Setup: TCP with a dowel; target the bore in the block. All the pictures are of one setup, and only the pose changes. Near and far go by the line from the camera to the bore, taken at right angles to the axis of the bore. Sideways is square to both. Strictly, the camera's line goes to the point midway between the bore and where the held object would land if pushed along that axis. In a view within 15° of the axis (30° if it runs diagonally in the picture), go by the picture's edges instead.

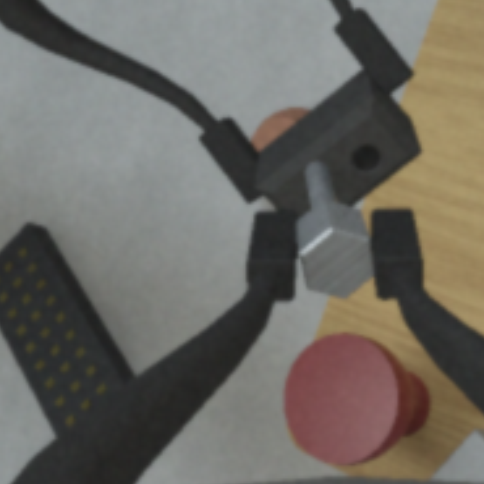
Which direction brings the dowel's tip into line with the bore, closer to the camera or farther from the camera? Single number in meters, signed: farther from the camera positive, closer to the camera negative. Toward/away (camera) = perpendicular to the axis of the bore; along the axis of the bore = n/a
-0.001
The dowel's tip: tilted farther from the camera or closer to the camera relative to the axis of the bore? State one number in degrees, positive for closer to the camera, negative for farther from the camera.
1
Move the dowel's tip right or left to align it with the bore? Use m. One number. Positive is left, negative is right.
-0.010
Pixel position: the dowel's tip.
(316, 172)
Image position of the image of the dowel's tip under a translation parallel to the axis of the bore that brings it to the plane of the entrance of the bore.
(316, 170)
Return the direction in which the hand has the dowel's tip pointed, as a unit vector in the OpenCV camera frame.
[-0.12, -0.33, 0.94]

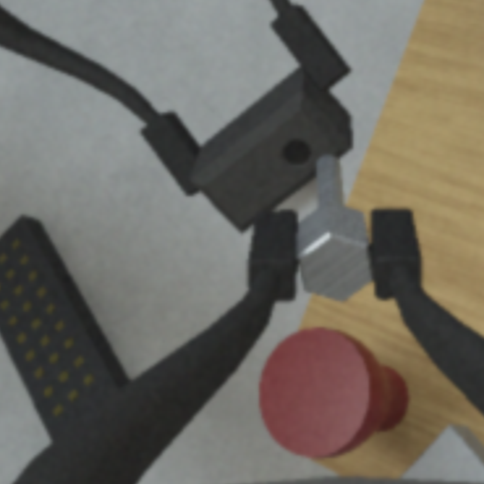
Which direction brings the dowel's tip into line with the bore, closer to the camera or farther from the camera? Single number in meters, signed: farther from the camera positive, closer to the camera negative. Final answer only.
-0.001
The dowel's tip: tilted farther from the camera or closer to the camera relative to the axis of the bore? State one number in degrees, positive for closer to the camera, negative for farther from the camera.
3
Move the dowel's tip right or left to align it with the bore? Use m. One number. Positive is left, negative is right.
0.006
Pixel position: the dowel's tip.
(328, 166)
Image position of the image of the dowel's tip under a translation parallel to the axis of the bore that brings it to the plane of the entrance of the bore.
(328, 157)
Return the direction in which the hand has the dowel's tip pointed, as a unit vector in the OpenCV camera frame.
[-0.05, -0.38, 0.92]

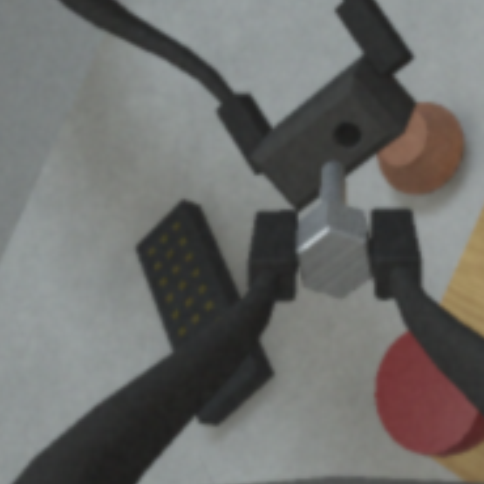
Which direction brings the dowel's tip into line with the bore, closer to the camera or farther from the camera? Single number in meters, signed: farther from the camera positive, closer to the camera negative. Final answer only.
-0.005
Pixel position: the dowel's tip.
(333, 172)
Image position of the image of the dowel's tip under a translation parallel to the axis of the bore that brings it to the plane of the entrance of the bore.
(342, 156)
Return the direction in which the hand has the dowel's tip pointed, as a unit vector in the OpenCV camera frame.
[-0.02, -0.33, 0.94]
